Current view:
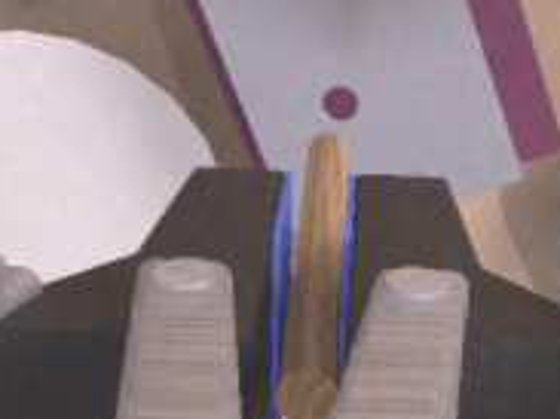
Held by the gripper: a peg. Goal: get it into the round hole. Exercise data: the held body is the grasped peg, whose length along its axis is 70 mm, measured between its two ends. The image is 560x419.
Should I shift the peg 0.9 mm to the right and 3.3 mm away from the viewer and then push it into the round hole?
Not yet. Swing the peg's back end 2° away from the viewer, pivoting on its tip. Then make that move, and guide it straight in.
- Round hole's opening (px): [340, 104]
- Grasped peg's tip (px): [328, 151]
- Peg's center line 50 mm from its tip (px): [315, 302]
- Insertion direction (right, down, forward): [-0.01, -0.40, 0.92]
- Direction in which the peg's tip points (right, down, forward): [-0.03, -0.36, 0.93]
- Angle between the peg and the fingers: 3°
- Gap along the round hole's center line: 32.0 mm
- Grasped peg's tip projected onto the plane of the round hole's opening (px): [336, 83]
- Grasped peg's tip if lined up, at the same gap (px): [332, 175]
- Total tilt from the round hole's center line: 3°
